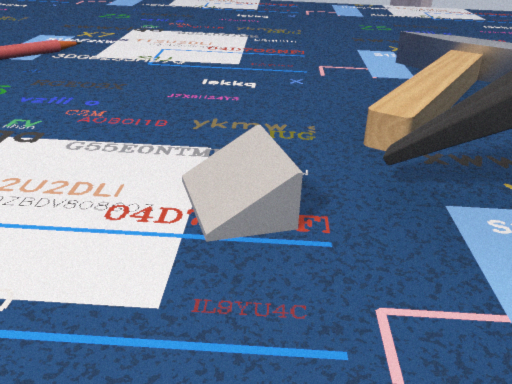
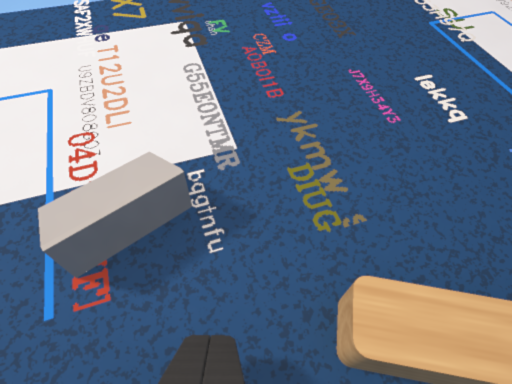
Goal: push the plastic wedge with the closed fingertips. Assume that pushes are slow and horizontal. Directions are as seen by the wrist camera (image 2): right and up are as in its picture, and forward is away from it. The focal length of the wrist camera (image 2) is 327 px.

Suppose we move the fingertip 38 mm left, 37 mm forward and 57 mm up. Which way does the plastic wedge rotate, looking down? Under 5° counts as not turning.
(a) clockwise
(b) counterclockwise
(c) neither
b

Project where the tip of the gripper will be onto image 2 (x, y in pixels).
(129, 159)

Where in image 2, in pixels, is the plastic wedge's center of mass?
(116, 206)
